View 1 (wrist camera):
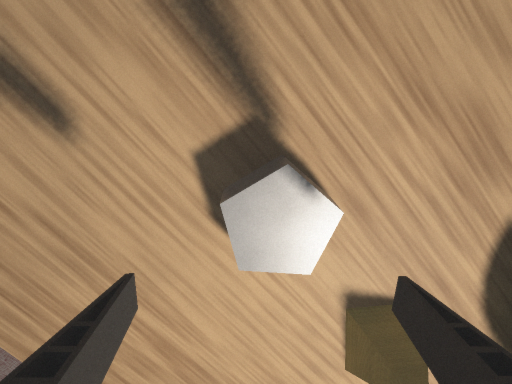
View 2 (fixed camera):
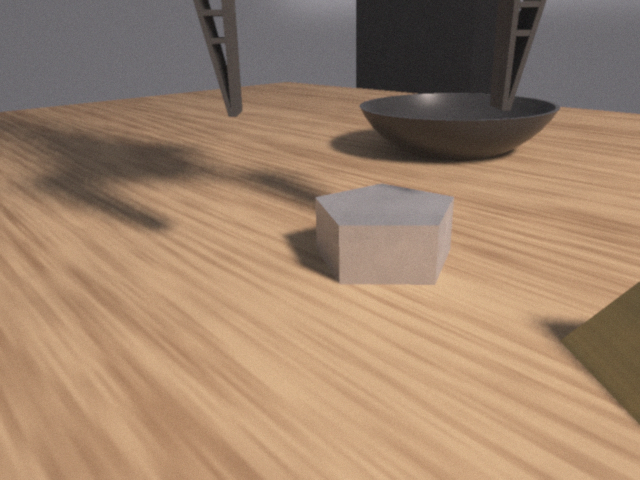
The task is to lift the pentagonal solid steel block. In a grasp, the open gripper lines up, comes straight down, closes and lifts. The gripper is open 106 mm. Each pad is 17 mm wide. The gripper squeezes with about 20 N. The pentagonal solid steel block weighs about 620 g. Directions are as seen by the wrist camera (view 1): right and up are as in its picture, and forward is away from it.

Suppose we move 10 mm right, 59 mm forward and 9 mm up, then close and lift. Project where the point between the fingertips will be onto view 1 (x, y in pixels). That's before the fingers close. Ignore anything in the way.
(280, 244)

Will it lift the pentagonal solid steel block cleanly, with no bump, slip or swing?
Yes.

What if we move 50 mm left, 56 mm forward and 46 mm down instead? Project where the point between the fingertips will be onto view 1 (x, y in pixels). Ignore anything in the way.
(180, 337)

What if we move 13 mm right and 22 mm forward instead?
(293, 277)

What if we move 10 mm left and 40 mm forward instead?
(247, 267)

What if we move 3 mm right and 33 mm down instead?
(274, 373)
